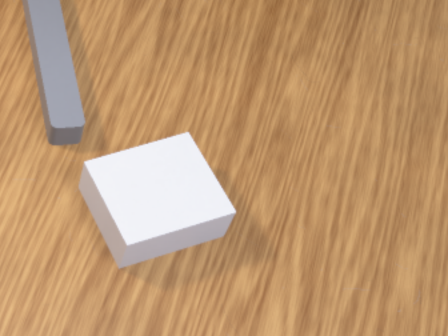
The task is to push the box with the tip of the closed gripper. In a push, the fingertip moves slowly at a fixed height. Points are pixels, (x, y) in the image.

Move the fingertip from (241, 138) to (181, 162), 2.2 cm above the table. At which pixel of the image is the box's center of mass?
(154, 199)

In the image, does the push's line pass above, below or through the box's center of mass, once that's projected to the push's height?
Above it

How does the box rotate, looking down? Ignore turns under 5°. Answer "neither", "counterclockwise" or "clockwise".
counterclockwise
